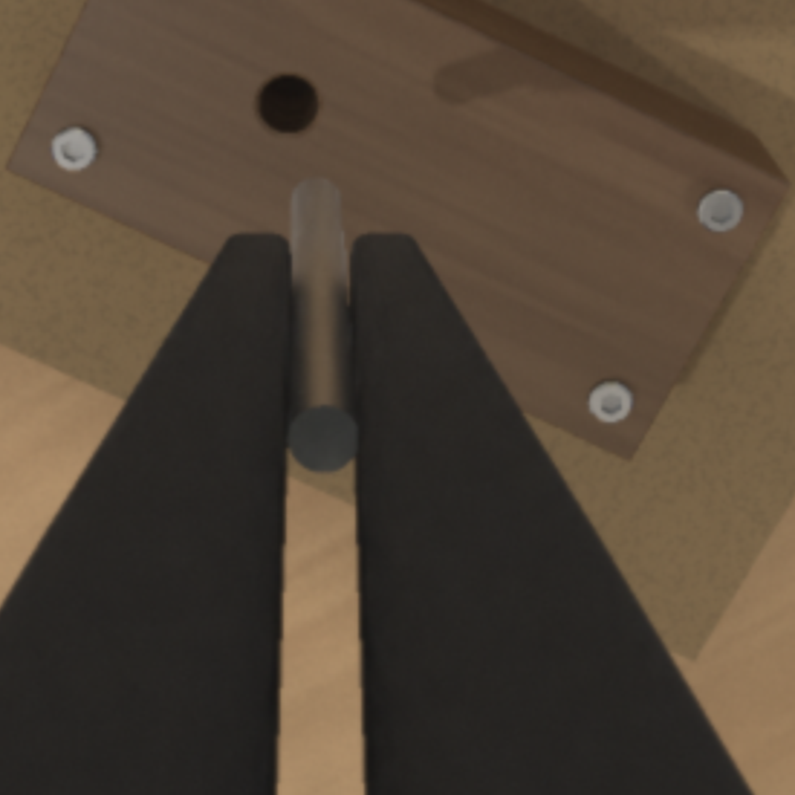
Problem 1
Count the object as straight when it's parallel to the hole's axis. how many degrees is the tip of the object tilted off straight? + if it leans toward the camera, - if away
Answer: -4°
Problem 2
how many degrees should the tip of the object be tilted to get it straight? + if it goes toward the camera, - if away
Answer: +4°
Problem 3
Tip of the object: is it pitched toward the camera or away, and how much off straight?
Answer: Away, 4°
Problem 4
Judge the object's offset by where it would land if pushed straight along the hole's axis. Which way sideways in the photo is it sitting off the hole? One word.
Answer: right
